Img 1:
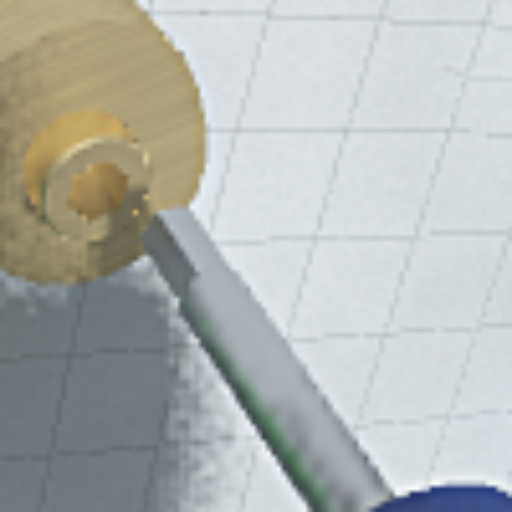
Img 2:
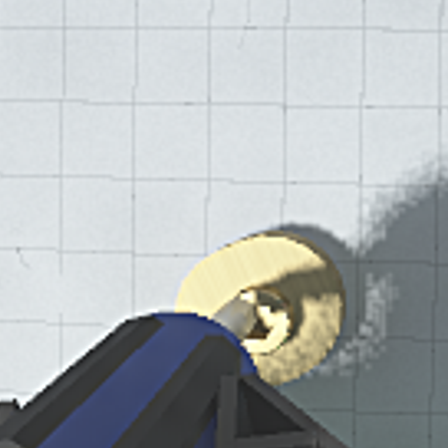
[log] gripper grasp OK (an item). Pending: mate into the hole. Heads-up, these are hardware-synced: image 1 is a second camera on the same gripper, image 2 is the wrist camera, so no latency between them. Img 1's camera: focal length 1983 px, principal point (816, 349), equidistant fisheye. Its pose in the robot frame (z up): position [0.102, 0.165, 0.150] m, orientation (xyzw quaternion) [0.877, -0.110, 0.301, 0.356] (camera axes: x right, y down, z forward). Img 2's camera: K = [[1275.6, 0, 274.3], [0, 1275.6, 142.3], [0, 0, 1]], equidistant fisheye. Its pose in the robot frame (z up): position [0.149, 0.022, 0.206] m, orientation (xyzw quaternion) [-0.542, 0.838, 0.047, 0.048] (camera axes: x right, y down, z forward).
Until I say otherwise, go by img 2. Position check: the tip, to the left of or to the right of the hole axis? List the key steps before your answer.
Tip at (238, 313), hole at (256, 322)
Gap along the axis ≈ 8.9 mm
Pushed straight in, it lands at (248, 304)
Its miss has a component of 8.1 px left
Scale that way ≈ 6.45 px/mm
Offset = 8.1 / 6.45 = 1.3 mm
=> Left
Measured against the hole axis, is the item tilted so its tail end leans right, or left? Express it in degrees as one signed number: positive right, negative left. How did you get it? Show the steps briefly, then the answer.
Tip at (238, 313)
50 mm back along its center line: (170, 402)
If it were straight, that would be at (165, 386)
The difference has a component of 4.9 px right
At about 9.01 px/mm, that's 4.9 / 9.01 = 0.5 mm
Its tail end leans asin(0.5 / 50) = 1° that way, so its tip points left
=> 1
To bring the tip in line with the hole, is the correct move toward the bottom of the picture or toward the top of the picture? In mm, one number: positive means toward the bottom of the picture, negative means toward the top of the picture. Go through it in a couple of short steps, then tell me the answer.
Tip at (238, 313), hole at (256, 322)
Gap along the axis ≈ 8.9 mm
Pushed straight in, it lands at (248, 304)
Its miss has a component of 17.8 px toward the top of the picture
Scale that way ≈ 6.42 px/mm
Offset = 17.8 / 6.42 = 2.8 mm
=> 2.8
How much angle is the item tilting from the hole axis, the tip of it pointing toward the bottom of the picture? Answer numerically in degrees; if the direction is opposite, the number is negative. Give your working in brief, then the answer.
Tip at (238, 313)
50 mm back along its center line: (170, 402)
If it were straight, that would be at (165, 386)
The difference has a component of 16.1 px toward the bottom of the picture
At about 8.94 px/mm, that's 16.1 / 8.94 = 1.8 mm
Its tail end leans asin(1.8 / 50) = 2° that way, so its tip points toward the top of the picture
=> -2
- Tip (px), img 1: (169, 231)
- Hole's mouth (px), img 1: (98, 191)
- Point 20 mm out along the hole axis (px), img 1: (188, 319)
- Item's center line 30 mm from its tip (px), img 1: (316, 451)
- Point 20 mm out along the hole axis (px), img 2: (235, 346)
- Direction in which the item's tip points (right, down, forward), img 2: [0.12, -0.06, 0.99]
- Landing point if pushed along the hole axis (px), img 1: (129, 177)
